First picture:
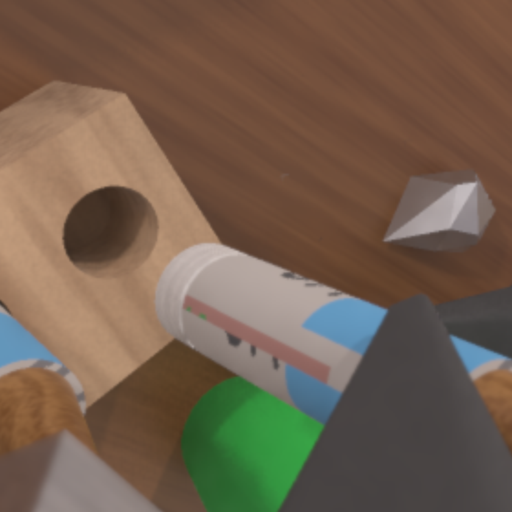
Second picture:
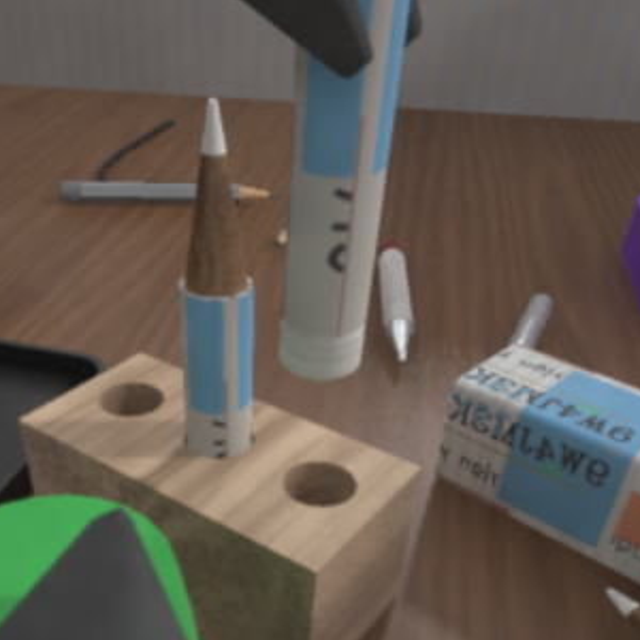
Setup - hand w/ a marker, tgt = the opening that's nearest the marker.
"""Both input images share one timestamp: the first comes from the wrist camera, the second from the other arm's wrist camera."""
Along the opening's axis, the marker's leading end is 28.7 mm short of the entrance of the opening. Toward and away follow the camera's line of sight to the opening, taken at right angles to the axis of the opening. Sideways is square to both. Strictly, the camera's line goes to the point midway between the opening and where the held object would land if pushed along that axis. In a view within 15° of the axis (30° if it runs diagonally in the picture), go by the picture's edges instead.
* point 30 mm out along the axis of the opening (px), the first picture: (189, 272)
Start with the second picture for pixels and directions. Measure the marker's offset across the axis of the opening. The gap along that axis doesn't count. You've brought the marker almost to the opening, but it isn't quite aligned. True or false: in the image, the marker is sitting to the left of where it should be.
True
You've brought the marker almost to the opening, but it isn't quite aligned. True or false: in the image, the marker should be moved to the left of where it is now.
False
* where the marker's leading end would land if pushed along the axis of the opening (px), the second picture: (308, 493)
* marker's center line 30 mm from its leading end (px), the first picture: (324, 351)
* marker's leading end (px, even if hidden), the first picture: (200, 291)
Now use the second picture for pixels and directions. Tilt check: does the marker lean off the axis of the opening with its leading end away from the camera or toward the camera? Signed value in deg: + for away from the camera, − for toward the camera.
+3.2
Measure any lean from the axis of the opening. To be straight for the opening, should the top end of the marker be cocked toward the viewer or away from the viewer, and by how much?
Away from the viewer, 3.2°
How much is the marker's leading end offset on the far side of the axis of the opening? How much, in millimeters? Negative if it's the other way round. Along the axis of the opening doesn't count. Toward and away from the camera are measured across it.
-3.3
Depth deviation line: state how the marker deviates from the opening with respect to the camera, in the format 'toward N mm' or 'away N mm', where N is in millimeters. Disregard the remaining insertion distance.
toward 3.3 mm
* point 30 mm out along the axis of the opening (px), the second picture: (331, 346)
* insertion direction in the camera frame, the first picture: [-0.64, -0.13, 0.75]
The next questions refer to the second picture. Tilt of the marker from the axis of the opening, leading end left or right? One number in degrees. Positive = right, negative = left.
-0.9
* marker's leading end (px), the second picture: (319, 361)
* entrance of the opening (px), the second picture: (319, 483)
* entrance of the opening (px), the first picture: (112, 232)
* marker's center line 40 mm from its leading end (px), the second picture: (343, 105)
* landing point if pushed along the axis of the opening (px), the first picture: (125, 251)
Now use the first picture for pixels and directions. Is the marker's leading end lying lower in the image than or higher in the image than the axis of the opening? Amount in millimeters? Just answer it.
lower, 1.6 mm
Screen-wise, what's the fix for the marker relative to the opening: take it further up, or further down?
Take it further up on the screen.
